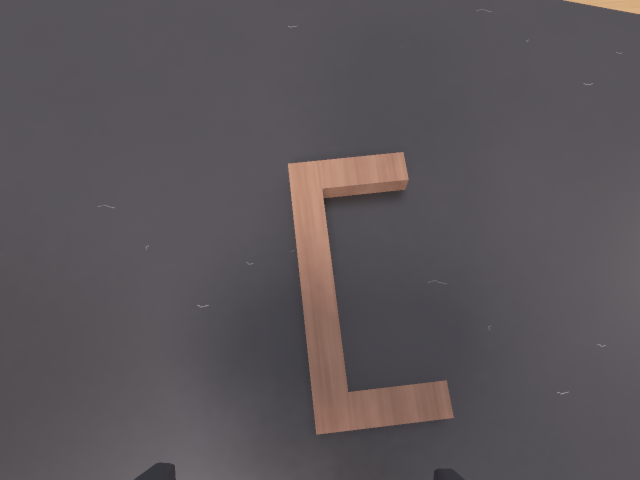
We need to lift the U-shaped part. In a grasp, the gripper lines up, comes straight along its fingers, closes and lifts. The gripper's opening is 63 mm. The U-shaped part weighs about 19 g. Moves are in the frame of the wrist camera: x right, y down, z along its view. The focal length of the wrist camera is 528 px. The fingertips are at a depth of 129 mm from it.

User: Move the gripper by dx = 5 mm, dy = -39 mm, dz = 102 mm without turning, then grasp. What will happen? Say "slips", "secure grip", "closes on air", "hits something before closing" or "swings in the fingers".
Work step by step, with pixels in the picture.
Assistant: Open fingertips: [249, 282] and [394, 284]
Their height above the table: 7 mm
Way in: clear.
The fingers overlap it by 7 mm from their tips.
Width at the pads: 15 mm
Once gripped, the pads press on it about 5° from head-on.
Weight: about 19 g
Center of mass: [342, 285]
The pads can hold that.
Answer: secure grip

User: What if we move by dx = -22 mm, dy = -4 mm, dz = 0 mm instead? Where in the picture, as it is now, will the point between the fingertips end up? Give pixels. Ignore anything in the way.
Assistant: [214, 461]

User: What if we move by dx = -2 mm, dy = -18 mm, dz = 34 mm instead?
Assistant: [300, 369]
